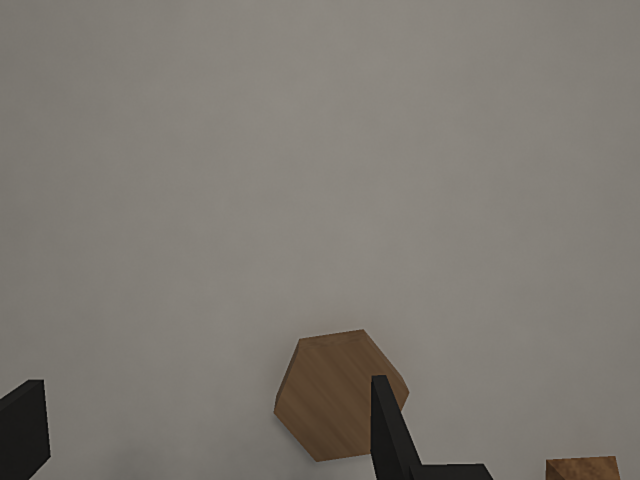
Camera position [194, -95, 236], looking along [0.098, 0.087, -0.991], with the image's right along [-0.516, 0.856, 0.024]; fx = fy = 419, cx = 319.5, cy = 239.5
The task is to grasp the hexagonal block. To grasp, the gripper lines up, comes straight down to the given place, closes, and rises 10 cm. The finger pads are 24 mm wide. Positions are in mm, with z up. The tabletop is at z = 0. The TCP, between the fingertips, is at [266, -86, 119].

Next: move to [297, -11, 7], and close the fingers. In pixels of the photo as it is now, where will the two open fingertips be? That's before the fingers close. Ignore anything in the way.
[261, 414] and [422, 412]

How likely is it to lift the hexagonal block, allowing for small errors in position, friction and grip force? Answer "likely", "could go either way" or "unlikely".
likely
